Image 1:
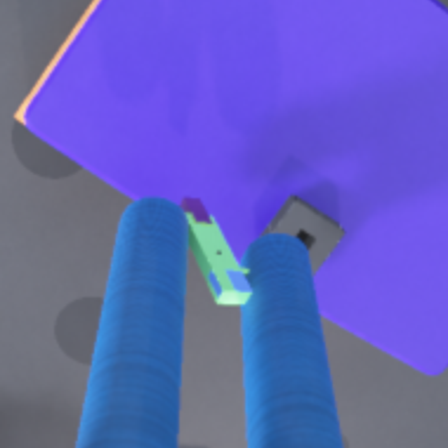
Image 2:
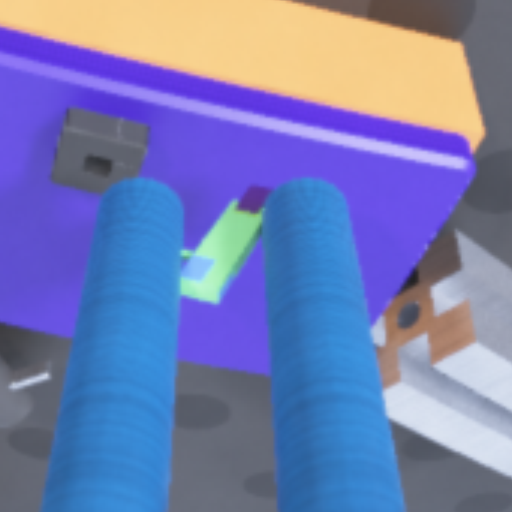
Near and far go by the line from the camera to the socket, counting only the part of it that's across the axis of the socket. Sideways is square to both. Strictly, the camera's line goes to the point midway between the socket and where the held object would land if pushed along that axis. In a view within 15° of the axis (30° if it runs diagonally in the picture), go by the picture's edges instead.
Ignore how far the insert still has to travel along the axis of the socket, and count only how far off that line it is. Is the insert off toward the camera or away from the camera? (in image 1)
toward the camera
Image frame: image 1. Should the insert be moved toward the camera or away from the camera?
away from the camera
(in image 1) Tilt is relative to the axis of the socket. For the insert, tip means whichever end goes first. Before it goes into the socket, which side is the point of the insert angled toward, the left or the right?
It's angled toward the left.
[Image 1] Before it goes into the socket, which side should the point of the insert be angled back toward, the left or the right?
It should be angled back toward the right.
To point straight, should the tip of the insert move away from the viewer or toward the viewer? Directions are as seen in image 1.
away
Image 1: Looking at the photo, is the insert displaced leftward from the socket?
Yes
